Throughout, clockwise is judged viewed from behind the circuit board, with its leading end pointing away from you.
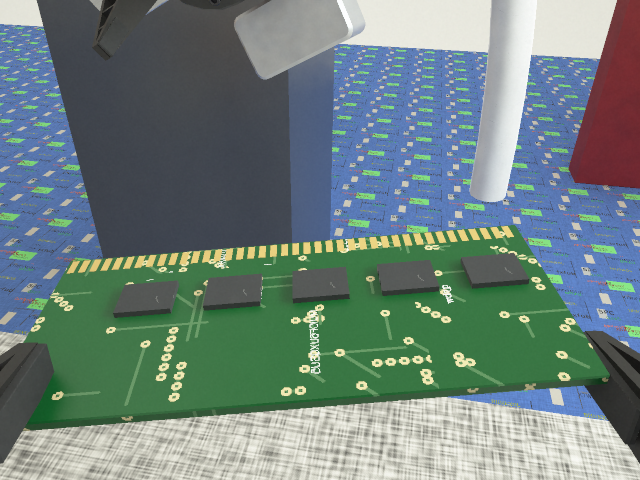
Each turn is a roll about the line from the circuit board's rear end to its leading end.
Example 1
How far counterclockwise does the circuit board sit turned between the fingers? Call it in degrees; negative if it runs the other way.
5
